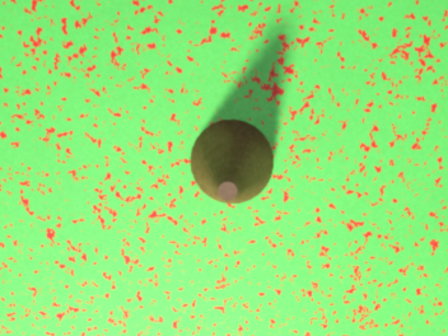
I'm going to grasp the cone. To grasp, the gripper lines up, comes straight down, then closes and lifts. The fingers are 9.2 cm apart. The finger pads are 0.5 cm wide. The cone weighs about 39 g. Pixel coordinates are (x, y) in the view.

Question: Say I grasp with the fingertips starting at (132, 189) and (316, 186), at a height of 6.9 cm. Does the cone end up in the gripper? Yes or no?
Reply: Yes
